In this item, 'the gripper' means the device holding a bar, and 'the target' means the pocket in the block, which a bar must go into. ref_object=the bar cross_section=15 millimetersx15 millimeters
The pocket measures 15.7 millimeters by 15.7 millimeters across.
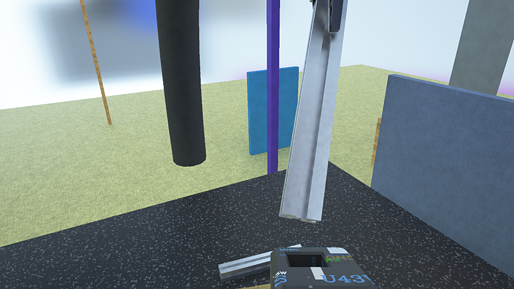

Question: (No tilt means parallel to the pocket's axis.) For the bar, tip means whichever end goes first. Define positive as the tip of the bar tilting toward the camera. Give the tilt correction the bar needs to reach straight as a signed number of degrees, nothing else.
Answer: -20
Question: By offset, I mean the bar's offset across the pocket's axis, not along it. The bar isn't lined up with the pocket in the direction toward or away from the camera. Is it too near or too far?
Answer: Too near
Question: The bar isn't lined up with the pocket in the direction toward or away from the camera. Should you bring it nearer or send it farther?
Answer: Farther
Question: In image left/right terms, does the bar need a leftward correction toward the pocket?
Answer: No
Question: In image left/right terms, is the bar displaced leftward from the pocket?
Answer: Yes
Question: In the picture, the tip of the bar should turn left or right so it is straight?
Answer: right
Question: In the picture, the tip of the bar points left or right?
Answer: left
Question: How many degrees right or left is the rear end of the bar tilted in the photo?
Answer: 8° right.
